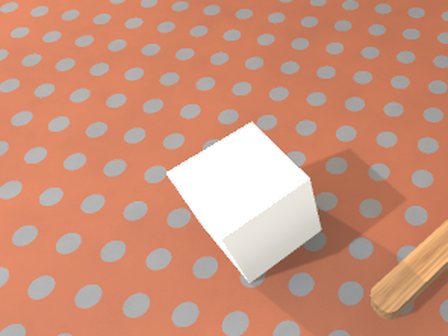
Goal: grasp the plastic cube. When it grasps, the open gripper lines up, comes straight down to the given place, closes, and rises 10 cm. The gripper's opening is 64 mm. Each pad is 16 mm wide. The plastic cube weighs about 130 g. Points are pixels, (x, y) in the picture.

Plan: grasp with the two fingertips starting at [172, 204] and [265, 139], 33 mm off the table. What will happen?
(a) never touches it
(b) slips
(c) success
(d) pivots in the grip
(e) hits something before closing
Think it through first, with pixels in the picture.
Way in: clear.
The fingers overlap it by 19 mm from their tips.
Width at the pads: 51 mm
Once gripped, the pads press on it head-on.
Weight: about 130 g
Center of mass: [250, 204], 24 mm horizontally from the middle of where it's gripped
The pads can hold that.
Answer: c
